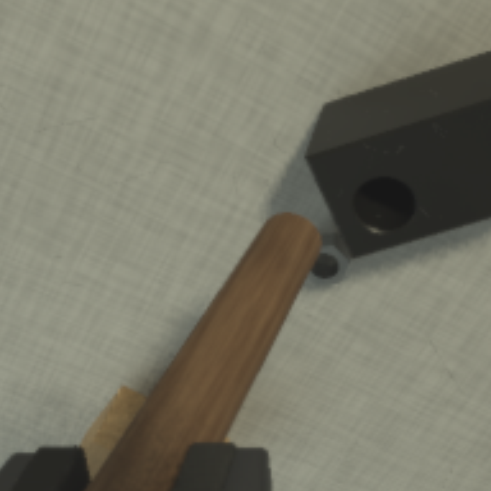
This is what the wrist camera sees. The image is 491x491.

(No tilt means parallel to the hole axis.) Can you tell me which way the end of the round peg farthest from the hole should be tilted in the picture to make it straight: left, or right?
Right
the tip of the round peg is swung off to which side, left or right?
right
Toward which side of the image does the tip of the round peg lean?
Right
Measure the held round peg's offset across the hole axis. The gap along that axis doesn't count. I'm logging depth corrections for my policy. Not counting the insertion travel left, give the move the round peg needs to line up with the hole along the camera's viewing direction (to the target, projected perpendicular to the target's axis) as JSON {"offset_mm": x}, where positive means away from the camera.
{"offset_mm": 10.9}
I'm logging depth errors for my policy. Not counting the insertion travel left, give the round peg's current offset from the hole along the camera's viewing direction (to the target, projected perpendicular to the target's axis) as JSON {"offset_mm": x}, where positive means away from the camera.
{"offset_mm": -10.9}
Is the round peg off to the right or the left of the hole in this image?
The left
